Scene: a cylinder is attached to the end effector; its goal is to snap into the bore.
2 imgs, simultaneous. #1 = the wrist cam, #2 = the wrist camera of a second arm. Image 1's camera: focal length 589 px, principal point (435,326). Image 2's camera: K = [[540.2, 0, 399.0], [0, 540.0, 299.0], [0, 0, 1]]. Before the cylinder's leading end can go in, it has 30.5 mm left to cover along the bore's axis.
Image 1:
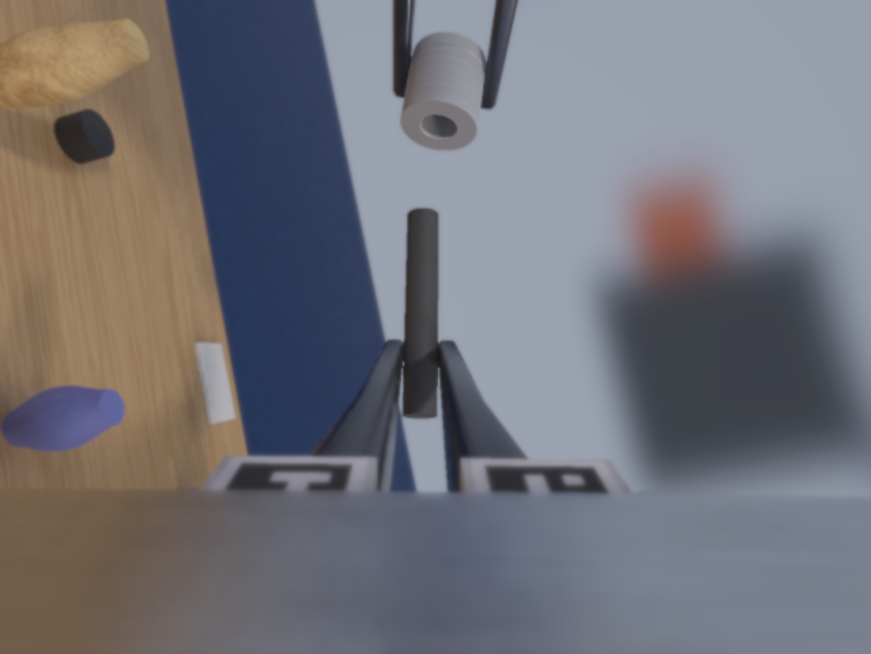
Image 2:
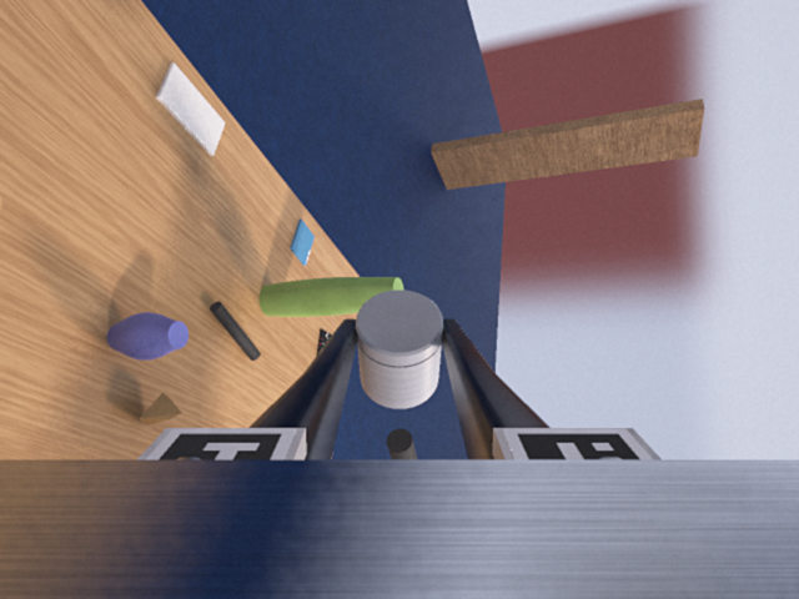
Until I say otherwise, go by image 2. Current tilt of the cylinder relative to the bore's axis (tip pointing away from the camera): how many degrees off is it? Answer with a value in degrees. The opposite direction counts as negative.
-1
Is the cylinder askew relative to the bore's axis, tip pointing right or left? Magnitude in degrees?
7° left
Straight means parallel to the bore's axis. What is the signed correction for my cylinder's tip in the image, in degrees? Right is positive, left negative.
7°
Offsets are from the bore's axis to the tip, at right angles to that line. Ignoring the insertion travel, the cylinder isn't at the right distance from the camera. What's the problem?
It's too close to the camera.
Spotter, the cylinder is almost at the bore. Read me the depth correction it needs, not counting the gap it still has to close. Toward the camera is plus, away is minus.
-3.9 mm
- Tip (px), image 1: (423,215)
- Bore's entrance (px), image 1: (438,127)
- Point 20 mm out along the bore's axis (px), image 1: (428,188)
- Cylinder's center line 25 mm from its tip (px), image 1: (421,305)
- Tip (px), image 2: (399,440)
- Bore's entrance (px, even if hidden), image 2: (399,375)
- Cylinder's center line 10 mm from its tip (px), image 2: (403,454)
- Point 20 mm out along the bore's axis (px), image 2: (399,412)
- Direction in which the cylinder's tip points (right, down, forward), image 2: [-0.13, -0.67, -0.74]
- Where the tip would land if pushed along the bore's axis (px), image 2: (399,386)
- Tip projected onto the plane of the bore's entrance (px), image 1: (438,118)
